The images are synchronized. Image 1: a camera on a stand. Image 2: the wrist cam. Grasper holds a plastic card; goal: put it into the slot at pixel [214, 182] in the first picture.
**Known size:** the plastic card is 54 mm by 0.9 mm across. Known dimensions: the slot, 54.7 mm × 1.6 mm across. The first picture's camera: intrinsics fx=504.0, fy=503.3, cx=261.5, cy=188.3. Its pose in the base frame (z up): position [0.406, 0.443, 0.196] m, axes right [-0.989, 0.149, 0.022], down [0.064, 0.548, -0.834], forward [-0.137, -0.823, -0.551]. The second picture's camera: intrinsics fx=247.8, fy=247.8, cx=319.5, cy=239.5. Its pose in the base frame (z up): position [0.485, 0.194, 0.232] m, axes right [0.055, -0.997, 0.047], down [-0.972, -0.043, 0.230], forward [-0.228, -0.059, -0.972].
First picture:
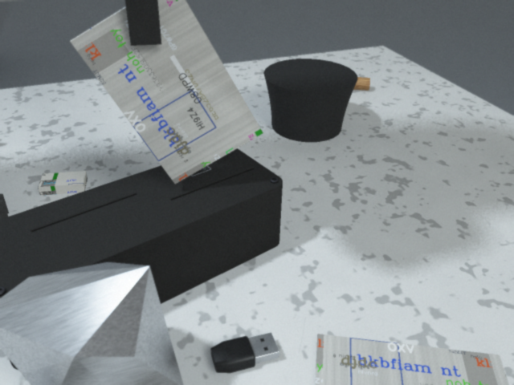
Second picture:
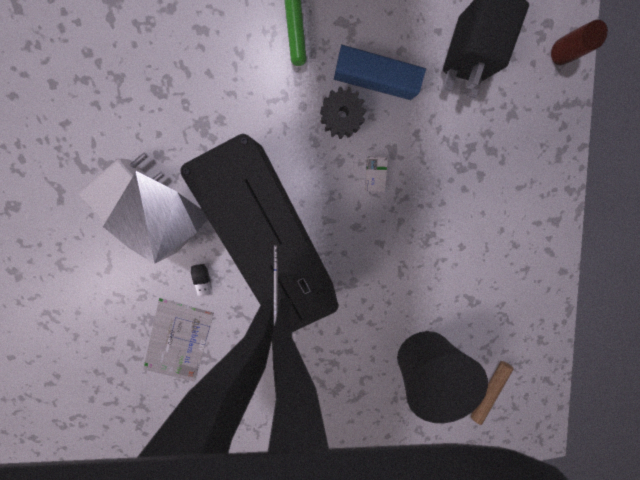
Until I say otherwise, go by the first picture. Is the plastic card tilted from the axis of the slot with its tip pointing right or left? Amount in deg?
Right, 29 degrees
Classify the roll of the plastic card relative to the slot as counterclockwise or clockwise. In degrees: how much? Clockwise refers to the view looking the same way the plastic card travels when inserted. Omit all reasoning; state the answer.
Clockwise, 26 degrees
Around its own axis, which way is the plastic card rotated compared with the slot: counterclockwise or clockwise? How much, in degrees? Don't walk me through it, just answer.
Clockwise, 26 degrees
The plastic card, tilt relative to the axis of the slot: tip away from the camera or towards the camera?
Towards
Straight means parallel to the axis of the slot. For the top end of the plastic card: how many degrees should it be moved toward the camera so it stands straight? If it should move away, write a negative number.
+4°
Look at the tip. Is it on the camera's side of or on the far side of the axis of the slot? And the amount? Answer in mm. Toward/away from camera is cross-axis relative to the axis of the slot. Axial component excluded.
Camera's side, 5.3 mm
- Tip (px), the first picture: (218, 158)
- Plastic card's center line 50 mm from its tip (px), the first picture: (165, 78)
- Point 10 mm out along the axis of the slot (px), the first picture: (213, 167)
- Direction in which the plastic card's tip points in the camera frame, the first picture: [0.47, 0.74, 0.48]
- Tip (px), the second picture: (277, 308)
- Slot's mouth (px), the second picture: (287, 294)
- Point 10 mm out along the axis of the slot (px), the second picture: (285, 300)
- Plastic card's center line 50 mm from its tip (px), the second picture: (276, 308)
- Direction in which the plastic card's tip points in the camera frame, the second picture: [-0.15, 0.26, 0.95]
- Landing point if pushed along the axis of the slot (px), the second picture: (280, 296)
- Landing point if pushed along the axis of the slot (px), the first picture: (219, 187)
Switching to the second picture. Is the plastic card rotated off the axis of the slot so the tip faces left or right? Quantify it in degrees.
0 degrees
